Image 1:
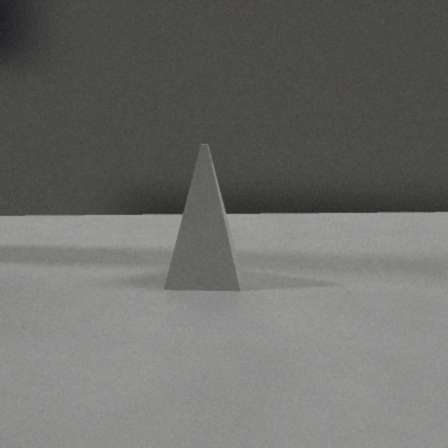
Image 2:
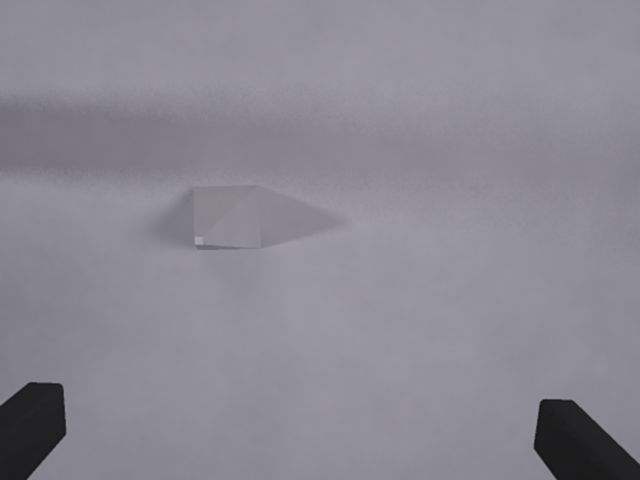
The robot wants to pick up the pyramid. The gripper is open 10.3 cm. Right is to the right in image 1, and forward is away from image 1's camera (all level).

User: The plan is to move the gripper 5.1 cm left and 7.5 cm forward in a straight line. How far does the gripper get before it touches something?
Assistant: All the way
